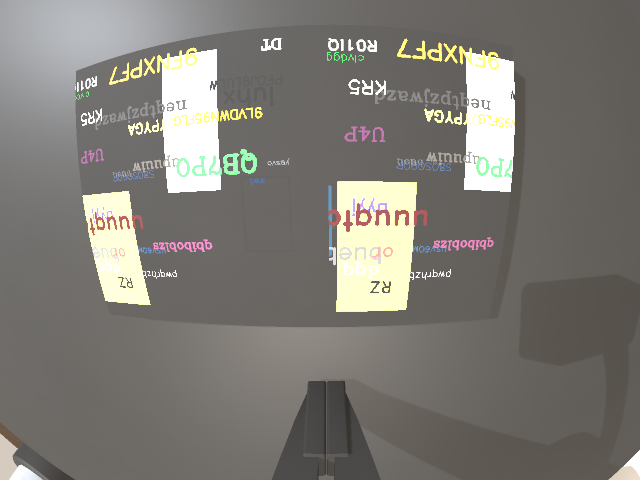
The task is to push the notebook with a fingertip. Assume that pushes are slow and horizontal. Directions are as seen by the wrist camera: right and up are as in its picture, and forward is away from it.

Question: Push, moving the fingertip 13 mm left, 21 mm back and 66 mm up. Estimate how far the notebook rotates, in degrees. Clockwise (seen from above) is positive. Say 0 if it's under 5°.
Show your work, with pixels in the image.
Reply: The push goes from (326, 392) to (284, 218).
In the image, it goes mostly up.
The center of mass is at (280, 183).
The push's line passes through the center of mass.
Pushing up, through the center of mass, slides it with almost no turn.
Answer: 0
